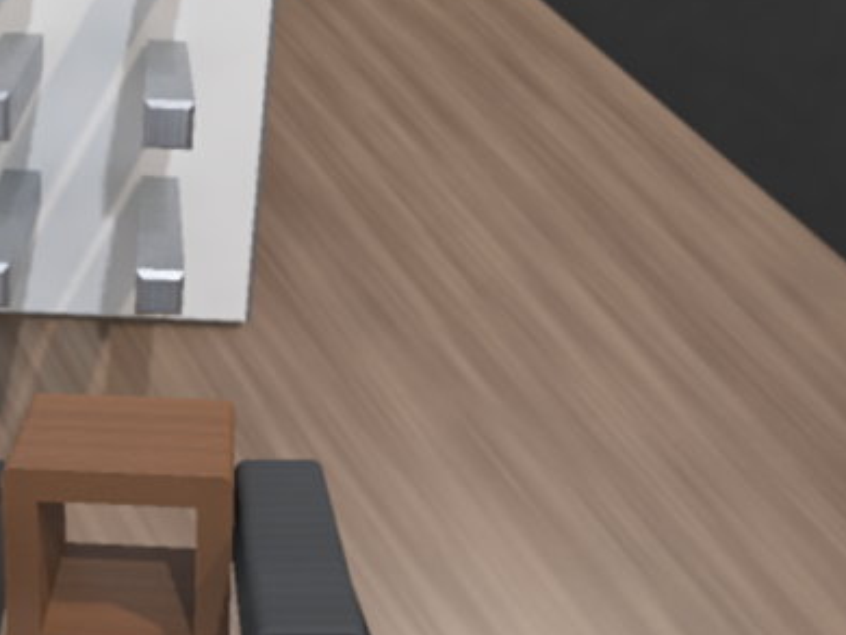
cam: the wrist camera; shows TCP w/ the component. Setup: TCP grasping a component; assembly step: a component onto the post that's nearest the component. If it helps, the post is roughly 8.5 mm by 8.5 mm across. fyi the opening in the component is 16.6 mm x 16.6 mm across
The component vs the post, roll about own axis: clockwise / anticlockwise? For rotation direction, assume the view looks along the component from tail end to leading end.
anticlockwise
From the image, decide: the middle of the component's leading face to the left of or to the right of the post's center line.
left
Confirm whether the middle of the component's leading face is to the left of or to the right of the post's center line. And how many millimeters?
3.4 mm left
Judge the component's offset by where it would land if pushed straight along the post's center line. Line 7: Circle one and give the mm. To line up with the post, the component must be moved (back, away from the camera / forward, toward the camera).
Back, away from the camera, 2.2 mm
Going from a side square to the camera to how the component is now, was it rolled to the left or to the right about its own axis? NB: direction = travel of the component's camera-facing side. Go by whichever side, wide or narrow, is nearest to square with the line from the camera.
left
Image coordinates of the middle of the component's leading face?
(133, 485)
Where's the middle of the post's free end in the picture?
(159, 295)
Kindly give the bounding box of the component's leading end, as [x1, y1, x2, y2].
[31, 391, 235, 575]
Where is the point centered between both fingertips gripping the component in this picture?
(123, 510)
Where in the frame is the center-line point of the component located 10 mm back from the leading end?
(124, 534)
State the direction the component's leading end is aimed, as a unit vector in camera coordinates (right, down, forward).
[0.07, -0.28, 0.96]
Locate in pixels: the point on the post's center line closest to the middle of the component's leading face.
(160, 501)
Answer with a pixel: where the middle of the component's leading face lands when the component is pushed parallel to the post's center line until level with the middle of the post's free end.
(140, 283)
